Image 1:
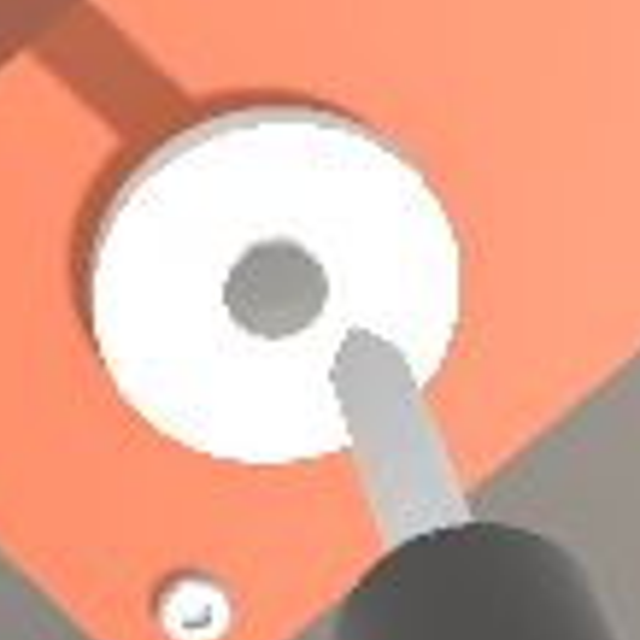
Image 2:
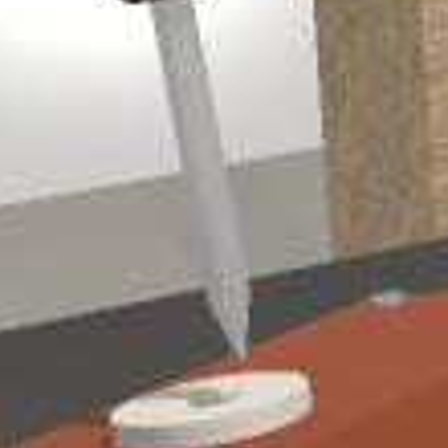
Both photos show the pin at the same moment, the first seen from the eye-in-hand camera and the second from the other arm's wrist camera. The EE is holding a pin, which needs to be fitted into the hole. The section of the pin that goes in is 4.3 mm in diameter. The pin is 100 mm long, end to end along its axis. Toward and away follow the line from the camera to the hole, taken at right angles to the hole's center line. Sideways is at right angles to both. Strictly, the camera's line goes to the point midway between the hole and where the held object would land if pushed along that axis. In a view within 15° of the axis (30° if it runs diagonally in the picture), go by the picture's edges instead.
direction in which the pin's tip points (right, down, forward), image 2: [0.20, 0.98, -0.01]
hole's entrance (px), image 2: (209, 398)
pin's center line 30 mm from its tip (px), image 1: (439, 563)
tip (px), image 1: (353, 329)
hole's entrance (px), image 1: (277, 296)
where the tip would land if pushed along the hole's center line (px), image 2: (246, 391)

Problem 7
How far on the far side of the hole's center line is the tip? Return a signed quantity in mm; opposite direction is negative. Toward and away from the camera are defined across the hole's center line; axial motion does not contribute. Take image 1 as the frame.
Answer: 1.9

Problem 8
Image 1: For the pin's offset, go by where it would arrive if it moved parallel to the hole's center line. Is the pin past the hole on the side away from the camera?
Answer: Yes
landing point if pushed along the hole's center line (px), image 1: (343, 304)
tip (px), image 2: (241, 359)
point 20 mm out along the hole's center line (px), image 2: (180, 203)

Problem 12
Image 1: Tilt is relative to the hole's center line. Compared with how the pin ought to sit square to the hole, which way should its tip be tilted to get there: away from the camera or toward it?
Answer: Toward it

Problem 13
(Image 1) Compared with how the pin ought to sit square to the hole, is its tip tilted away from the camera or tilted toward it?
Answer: Away from the camera
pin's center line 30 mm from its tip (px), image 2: (184, 69)
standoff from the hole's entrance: 3.3 mm

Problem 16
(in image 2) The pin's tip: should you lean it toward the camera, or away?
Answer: away

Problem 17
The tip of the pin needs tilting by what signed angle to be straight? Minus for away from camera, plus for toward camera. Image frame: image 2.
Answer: -3°

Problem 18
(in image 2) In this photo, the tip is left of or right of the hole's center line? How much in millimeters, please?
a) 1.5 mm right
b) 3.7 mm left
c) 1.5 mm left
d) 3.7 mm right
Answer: d

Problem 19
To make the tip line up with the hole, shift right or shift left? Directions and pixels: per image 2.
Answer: left
